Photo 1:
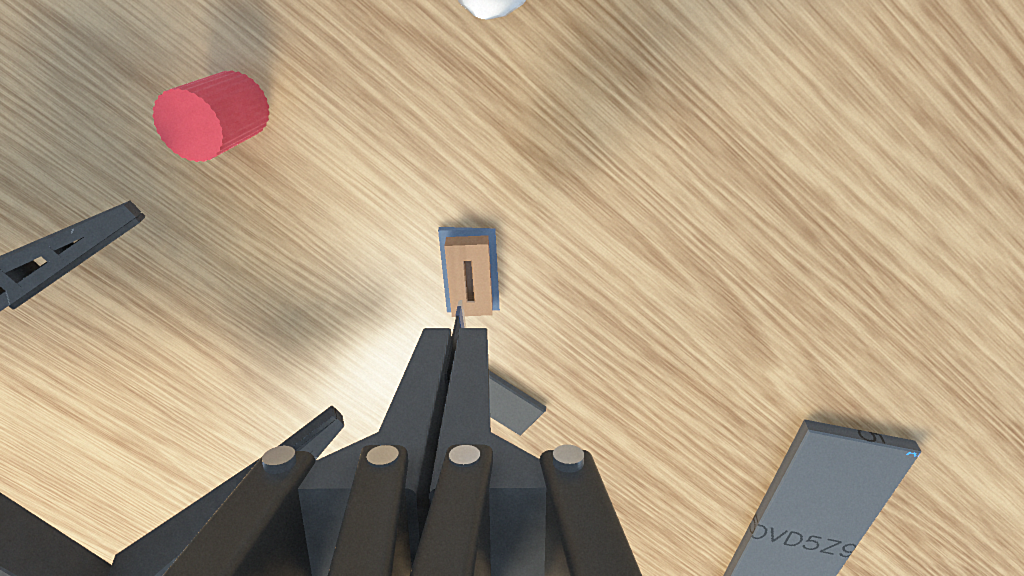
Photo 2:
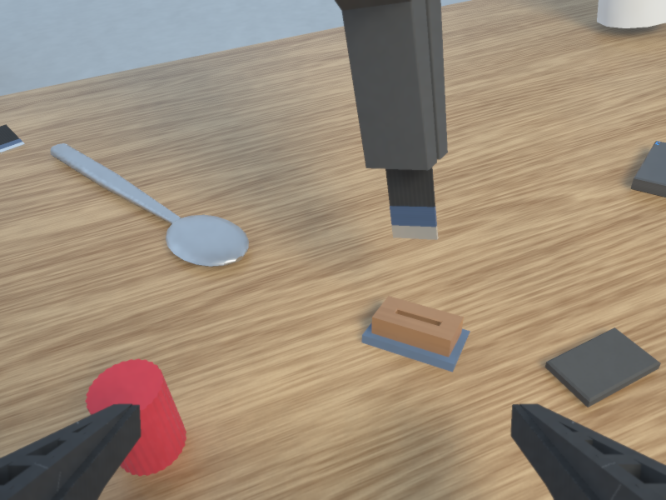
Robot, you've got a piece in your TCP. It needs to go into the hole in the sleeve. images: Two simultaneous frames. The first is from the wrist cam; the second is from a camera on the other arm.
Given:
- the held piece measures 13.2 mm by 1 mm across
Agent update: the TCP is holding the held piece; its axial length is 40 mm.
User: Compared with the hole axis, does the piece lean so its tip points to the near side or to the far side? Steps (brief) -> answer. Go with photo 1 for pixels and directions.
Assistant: Tip at [463, 322]
10 mm back along its center line: [460, 339]
If it were straight, that would be at [461, 344]
The difference has a component of 5.0 px to the near side
At about 3.23 px/mm, that's 5.0 / 3.23 = 1.5 mm
Its back end leans asin(1.5 / 10) = 9° that way, so its tip points to the far side
=> Far side
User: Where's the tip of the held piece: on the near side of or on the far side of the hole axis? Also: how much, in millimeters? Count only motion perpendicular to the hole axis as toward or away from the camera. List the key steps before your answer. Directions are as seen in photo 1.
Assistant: Photo 1: tip at [463, 322], hole at [469, 281]
Photo 2: tip at [415, 237], hole at [417, 316]
Let g be the gap along the axis, d the offset away from photo 1's camera, and s the offset to the right in photo 1
s ≈ -0.5 mm
In photo 1 it looks 11.1 mm out along the axis: 0.49 g + 0.87 d = 11.1
In photo 2 it looks 22.6 mm out along the axis: 0.81 g - 0.26 d + 0.53 s = 22.6
Solving: g = 27.4 mm, d = -2.7 mm
=> 2.7 mm to the near side
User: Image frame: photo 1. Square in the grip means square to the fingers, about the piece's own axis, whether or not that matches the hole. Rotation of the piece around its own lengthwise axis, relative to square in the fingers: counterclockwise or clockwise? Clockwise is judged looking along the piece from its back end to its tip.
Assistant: Counterclockwise
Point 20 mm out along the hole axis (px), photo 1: [466, 316]
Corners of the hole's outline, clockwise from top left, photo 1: [463, 261], [471, 261], [474, 301], [467, 301]
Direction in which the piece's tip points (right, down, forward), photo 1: [0.00, -0.36, 0.93]
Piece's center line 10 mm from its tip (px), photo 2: [412, 206]
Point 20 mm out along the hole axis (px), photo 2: [422, 261]
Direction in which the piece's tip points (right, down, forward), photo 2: [0.15, 0.89, 0.43]
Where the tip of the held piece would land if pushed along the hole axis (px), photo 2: [409, 314]
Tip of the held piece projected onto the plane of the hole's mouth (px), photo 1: [468, 273]
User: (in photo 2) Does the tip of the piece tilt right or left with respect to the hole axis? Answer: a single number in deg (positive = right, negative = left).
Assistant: 9
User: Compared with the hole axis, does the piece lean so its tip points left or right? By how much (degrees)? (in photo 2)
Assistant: 9 degrees right
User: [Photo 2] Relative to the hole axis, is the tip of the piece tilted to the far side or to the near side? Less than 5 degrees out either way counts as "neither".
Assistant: neither
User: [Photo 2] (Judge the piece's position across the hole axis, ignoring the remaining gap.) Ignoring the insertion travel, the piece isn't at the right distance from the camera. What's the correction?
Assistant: Bring it closer to the camera.
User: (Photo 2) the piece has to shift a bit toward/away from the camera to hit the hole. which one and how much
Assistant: toward, 0.8 mm
